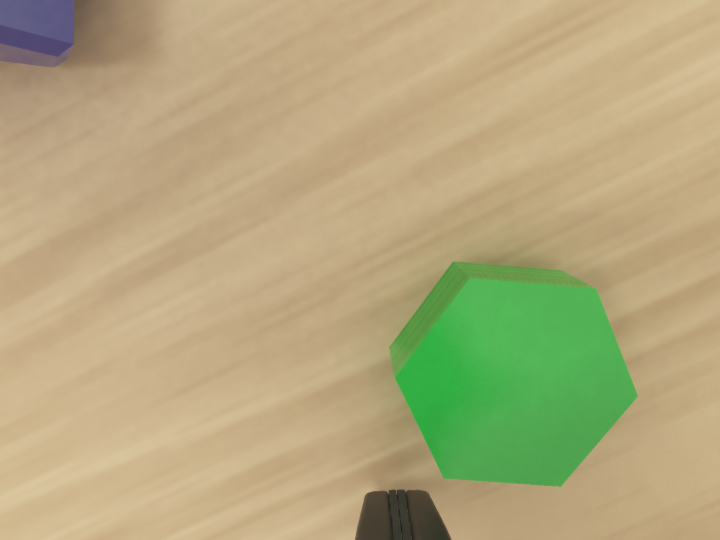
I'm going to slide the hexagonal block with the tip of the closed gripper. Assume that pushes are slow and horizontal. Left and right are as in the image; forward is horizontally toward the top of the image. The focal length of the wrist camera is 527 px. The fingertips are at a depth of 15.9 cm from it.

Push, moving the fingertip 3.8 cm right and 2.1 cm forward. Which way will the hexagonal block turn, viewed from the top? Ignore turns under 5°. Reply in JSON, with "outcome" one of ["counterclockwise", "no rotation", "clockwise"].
{"outcome": "counterclockwise"}

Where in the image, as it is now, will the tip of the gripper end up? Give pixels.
(527, 431)

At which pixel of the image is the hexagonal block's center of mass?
(504, 370)

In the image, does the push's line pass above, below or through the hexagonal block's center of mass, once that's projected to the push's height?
Below it

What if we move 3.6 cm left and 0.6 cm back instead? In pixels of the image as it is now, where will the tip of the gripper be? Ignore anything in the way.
(277, 514)

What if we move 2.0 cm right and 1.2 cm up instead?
(470, 523)
